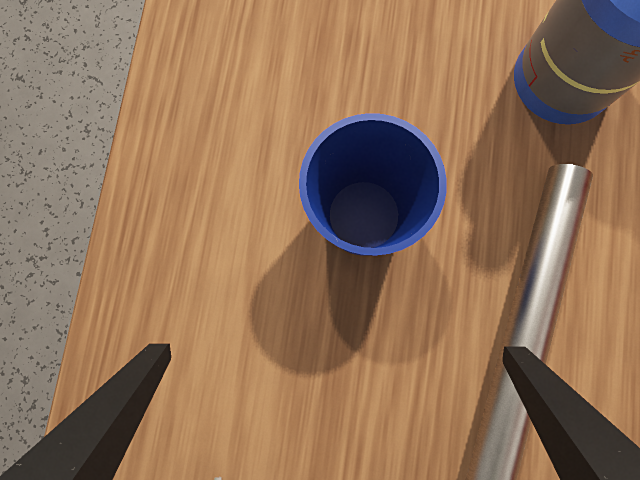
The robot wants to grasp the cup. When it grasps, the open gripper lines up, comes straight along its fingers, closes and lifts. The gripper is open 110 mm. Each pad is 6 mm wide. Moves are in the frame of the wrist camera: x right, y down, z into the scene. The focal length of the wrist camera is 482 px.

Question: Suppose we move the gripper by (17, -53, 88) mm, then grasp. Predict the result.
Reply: It's held firmly, and lifts cleanly.

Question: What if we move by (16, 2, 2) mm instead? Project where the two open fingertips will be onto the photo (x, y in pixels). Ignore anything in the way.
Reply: (219, 355) and (548, 358)

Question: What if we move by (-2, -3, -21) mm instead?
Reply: (142, 356) and (524, 360)

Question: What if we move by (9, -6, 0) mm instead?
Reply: (196, 332) and (529, 335)

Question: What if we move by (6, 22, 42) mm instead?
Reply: (215, 379) and (479, 382)

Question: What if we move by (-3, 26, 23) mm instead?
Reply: (182, 403) and (472, 407)

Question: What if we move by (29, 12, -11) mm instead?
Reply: (252, 396) and (611, 400)

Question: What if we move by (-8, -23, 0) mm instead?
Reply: (146, 282) and (478, 284)
